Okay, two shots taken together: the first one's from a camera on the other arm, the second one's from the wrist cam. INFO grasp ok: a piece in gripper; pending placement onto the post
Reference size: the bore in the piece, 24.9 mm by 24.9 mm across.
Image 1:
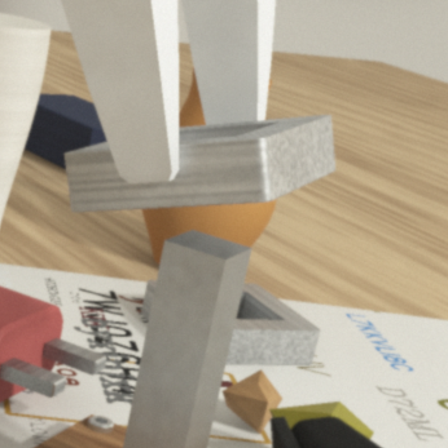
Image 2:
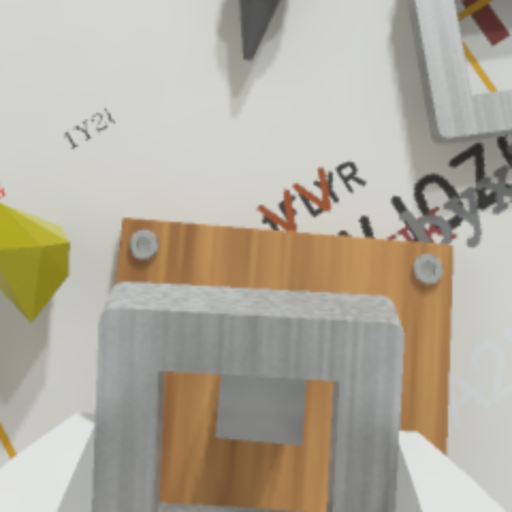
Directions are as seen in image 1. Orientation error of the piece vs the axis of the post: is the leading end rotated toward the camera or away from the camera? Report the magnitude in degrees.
toward, 5.6°
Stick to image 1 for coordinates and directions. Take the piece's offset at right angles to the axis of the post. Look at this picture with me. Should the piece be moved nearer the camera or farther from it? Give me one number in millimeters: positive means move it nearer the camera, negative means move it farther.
+3.2 mm
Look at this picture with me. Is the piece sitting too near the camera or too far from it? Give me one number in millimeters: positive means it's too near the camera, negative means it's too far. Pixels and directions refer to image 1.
-3.2 mm
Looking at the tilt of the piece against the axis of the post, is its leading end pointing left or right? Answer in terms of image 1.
right
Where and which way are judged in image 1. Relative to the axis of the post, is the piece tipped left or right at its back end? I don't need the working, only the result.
left
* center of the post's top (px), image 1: (208, 244)
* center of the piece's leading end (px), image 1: (206, 191)
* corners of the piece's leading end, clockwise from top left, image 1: (67, 213), (155, 181), (338, 170), (269, 202)
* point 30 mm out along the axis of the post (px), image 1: (239, 99)
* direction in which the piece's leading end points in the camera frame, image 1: [0.12, 0.98, 0.18]
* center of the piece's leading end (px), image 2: (246, 426)
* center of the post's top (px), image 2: (262, 396)
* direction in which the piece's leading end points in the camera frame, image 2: [0.04, -0.06, 1.00]
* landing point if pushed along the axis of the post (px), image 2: (247, 419)
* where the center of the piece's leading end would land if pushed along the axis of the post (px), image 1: (196, 237)
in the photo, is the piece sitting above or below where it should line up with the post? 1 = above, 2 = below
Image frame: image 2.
2
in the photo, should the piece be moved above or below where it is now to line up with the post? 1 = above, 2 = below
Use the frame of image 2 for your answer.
1
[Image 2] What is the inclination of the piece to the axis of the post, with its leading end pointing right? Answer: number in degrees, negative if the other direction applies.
0.2
